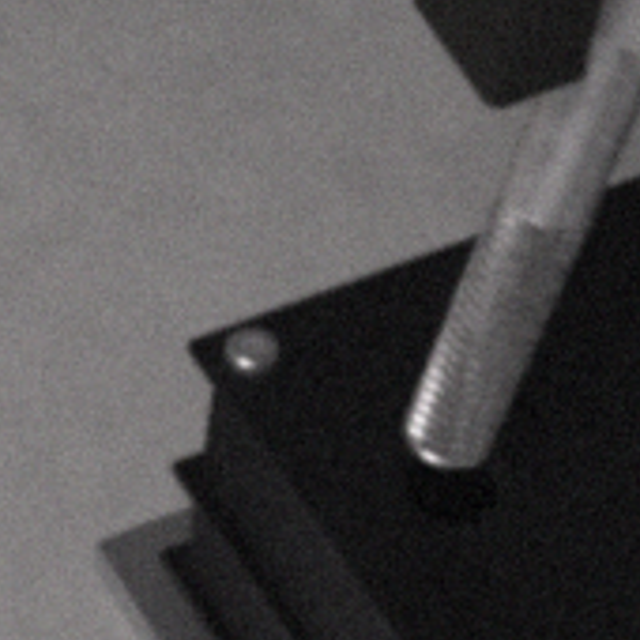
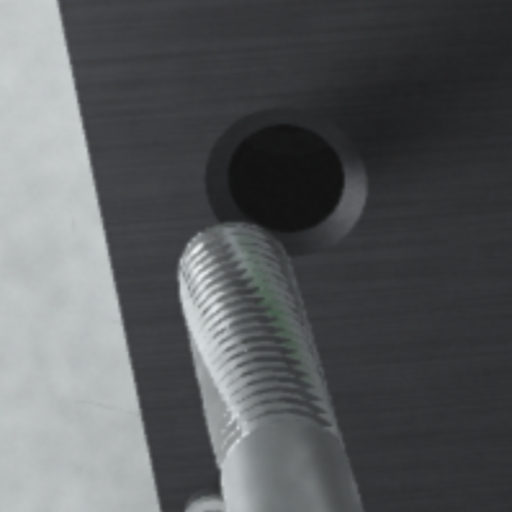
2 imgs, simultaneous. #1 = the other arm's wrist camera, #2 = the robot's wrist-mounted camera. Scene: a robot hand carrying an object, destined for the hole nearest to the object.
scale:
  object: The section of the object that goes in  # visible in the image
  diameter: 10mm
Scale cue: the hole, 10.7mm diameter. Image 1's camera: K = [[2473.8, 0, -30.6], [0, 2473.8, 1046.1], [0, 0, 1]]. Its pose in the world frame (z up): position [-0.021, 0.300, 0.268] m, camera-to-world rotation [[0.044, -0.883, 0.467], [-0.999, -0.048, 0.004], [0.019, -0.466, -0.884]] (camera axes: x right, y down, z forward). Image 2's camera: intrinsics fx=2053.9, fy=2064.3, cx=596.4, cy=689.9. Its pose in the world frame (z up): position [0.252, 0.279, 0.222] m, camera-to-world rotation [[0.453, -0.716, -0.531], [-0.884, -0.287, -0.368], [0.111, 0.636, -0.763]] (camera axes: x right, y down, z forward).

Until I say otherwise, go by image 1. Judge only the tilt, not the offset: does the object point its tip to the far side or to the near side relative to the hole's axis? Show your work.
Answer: If it were straight, the object would be seen about 43° from end-on
It's seen about 49° from end-on
Its rear end leans 49 - 43 = 6° to the far side, so its tip points to the near side
Answer: near side

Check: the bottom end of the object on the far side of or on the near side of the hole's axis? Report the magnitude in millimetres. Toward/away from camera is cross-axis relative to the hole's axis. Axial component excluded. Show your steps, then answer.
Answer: Image 1: tip at (446, 437), hole at (453, 483)
Image 2: tip at (233, 271), hole at (286, 184)
Let g be the gap along the axis, d the offset away from image 1's camera, and s the offset to the right in image 1
s ≈ -2.1 mm
In image 1 it looks 4.6 mm out along the axis: 0.67 g + 0.74 d = 4.6
In image 2 it looks 7.6 mm out along the axis: 0.44 g - 0.73 d + 0.53 s = 7.6
Solving: g = 12.0 mm, d = -4.7 mm
Answer: near side, 4.7 mm

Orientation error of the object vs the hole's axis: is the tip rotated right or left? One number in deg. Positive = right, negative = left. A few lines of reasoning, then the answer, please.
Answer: Tip at (446, 437)
50 mm back along its center line: (610, 49)
If it were straight, that would be at (548, 68)
The difference has a component of 55.2 px right
At about 10.85 px/mm, that's 55.2 / 10.85 = 5.1 mm
Its rear end leans asin(5.1 / 50) = 6° that way, so its tip points left
Answer: -6

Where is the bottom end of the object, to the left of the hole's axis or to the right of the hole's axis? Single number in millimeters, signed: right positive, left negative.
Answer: -2.1
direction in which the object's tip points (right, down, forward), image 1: [-0.14, 0.52, 0.84]
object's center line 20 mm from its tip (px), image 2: (263, 387)
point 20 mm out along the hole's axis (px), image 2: (285, 291)
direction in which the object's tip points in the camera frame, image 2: [-0.25, -0.62, 0.75]
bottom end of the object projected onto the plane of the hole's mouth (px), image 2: (237, 208)
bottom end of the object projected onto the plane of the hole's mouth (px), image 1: (426, 509)

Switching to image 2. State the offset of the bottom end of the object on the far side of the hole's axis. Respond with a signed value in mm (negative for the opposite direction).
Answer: 2.7

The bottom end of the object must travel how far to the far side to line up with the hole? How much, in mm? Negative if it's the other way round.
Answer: -2.7

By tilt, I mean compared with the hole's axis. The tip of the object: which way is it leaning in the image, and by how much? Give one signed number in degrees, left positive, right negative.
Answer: 8°

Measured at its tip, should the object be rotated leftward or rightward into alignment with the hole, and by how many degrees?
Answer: Rightward, 8°
